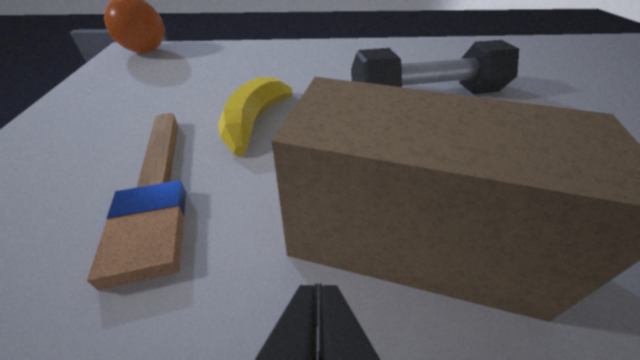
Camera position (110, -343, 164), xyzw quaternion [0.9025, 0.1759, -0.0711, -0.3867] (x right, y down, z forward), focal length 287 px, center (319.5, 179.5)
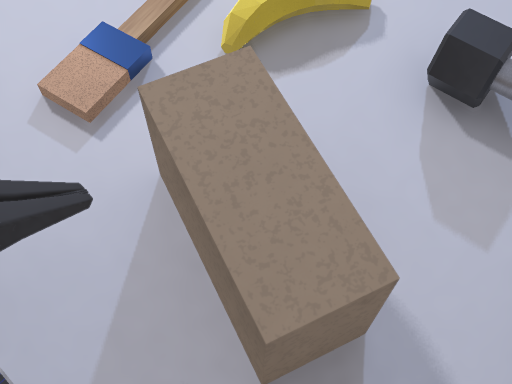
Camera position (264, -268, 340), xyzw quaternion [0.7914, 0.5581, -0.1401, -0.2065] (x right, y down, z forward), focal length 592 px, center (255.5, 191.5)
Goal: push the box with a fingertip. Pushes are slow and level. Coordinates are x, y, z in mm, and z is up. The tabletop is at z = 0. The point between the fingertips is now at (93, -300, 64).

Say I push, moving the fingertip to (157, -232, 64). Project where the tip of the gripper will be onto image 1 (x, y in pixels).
(504, 209)

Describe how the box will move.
It slides, and turns counterclockwise by about 10° (seen from above).
